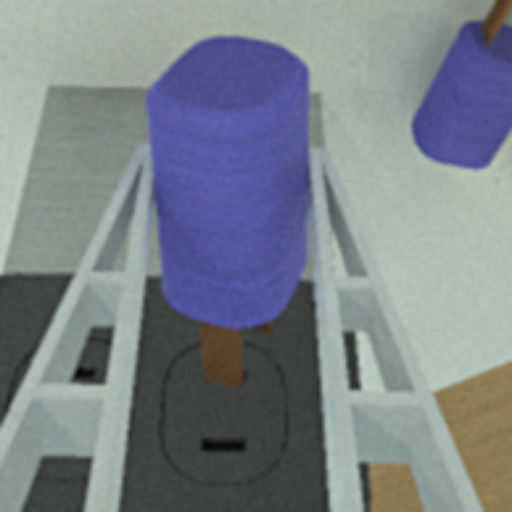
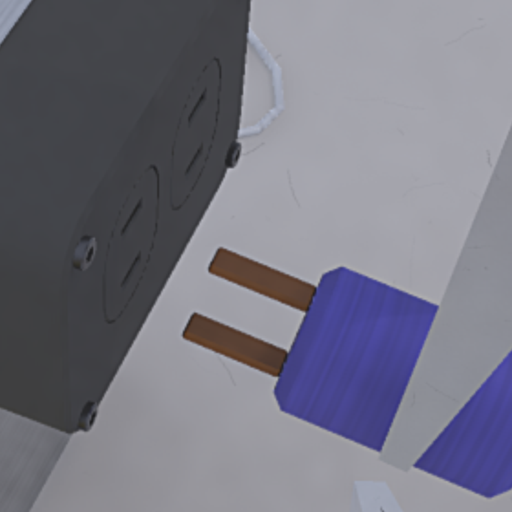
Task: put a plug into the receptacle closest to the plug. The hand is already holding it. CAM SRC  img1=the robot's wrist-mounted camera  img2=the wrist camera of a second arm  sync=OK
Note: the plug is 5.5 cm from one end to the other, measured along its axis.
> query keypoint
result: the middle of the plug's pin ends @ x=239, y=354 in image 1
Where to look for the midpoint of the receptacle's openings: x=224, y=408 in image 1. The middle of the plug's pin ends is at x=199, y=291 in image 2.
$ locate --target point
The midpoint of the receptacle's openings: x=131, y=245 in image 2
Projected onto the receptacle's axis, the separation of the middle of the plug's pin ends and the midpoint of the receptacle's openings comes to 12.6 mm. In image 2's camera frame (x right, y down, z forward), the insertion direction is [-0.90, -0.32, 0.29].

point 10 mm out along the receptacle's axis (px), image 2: x=190, y=265

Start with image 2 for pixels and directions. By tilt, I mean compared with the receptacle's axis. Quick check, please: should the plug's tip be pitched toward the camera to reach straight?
No

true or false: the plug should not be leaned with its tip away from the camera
false
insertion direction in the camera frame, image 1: [-0.02, 0.77, 0.64]
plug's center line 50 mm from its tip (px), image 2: x=504, y=418

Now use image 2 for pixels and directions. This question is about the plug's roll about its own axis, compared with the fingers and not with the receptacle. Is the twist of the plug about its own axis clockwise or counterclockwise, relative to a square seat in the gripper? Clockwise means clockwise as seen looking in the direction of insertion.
clockwise
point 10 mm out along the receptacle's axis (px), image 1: x=224, y=376
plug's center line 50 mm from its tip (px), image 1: x=229, y=99

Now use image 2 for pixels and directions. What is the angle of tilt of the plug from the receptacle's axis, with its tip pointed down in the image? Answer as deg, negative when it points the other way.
-4

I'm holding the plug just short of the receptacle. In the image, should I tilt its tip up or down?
Down
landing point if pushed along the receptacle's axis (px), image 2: x=125, y=266

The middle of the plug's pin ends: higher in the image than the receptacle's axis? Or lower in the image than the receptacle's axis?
lower

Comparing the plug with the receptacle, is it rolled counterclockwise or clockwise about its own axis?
clockwise
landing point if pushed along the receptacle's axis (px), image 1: x=237, y=394
